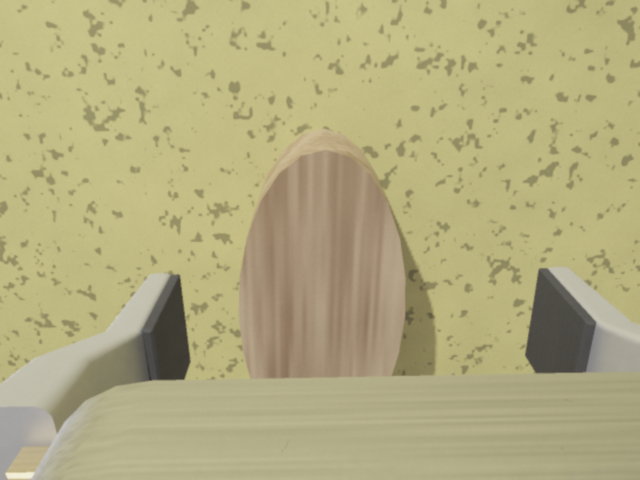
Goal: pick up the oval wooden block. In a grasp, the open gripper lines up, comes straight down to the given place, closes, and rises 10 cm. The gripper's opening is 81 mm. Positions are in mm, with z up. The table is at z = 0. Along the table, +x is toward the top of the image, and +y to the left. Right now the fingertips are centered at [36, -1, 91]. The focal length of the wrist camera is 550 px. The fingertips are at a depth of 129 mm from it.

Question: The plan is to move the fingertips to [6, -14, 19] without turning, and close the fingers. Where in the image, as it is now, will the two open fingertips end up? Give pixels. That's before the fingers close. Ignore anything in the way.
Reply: [268, 289] and [483, 285]

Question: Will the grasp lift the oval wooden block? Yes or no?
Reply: No

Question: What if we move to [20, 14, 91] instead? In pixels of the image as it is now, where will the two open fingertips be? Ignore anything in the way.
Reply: [129, 378] and [458, 372]
